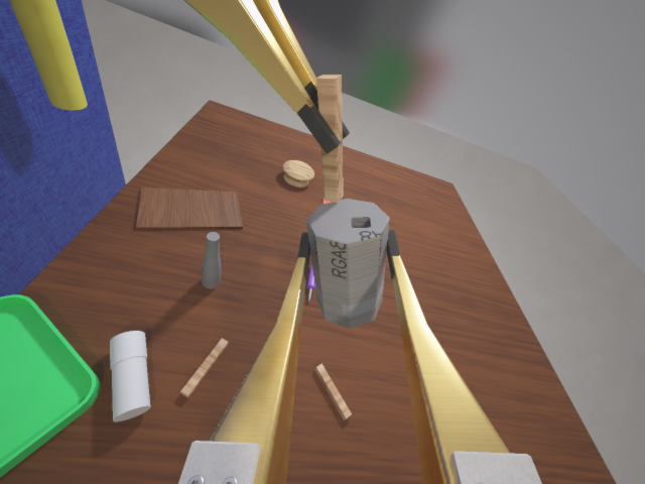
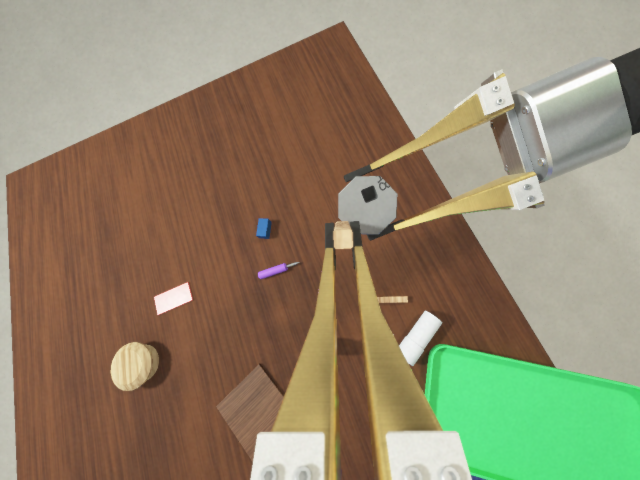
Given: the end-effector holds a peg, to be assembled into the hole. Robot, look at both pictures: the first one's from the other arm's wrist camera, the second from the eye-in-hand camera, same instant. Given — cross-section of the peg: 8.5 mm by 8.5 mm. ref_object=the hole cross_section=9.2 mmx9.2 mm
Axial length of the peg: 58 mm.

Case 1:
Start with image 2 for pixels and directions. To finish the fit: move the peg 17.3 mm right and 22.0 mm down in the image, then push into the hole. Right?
Not yet. That move goes the wrong way. Tilt the peg's rear end 3 degrees left and 2 degrees down in the image, pivoting on its tip. Roll it 19 degrees counterclockwise, as seen from its rear end. Shift the peg 17.3 mm right and 22.0 mm up in the image. Then guide it straight in.
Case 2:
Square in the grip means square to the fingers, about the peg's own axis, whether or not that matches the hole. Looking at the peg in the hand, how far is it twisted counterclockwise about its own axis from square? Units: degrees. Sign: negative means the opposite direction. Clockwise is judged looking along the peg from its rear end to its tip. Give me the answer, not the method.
0
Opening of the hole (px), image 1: [360, 222]
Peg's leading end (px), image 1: [333, 197]
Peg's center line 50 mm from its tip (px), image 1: [330, 97]
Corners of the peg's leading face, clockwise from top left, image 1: [329, 192], [343, 194], [338, 202], [323, 200]
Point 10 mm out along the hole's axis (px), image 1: [361, 203]
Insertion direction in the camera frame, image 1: [0.07, 0.79, 0.60]
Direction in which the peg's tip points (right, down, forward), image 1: [0.05, 0.76, 0.65]
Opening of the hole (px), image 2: [369, 194]
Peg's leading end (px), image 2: [342, 227]
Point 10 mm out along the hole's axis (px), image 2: [370, 194]
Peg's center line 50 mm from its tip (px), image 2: [343, 237]
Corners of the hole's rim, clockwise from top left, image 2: [360, 190], [373, 184], [378, 198], [365, 203]
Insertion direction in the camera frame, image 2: [0.11, -0.17, 0.98]
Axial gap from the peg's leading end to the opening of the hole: 0.5 mm
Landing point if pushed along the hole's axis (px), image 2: [342, 227]
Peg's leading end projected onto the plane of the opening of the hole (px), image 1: [333, 198]
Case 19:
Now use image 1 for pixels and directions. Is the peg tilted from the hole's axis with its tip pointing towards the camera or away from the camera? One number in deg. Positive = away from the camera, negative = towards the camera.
+3
